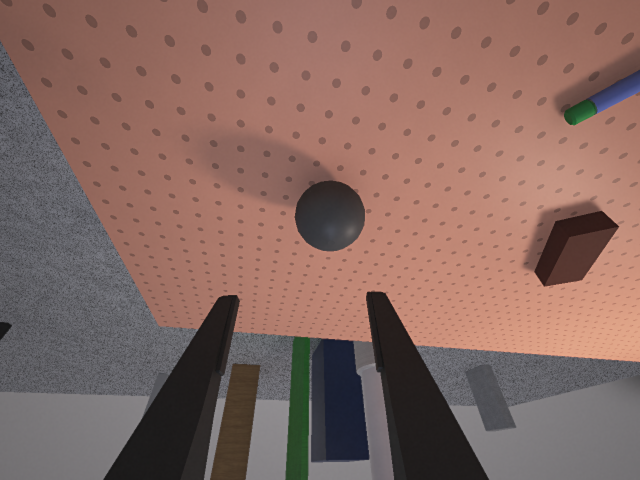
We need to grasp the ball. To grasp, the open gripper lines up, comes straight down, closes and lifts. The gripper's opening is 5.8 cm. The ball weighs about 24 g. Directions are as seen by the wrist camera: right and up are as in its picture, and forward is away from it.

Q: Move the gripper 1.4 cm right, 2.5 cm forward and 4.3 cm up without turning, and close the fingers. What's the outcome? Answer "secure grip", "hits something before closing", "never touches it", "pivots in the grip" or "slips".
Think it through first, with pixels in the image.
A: Open fingertips: (277, 209) and (382, 206)
Their height above the table: 2.9 cm
Way in: clear.
The fingers overlap it by 1.0 cm from their tips.
They meet a corner or a slope.
That's too steep for friction to hold.
Answer: slips

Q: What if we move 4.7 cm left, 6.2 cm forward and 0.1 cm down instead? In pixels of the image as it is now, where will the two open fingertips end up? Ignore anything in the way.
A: (198, 278) and (282, 276)

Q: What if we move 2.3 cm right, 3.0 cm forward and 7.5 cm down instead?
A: (295, 417) and (397, 415)

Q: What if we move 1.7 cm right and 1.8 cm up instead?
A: (276, 258) and (404, 255)

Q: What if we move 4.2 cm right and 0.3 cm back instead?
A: (330, 298) and (461, 295)

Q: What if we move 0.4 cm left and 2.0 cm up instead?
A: (229, 254) and (356, 250)

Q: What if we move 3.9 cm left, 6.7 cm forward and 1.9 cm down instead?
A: (213, 303) and (294, 301)

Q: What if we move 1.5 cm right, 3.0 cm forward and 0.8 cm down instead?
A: (281, 300) and (383, 297)

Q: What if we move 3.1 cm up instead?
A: (238, 230) and (366, 226)
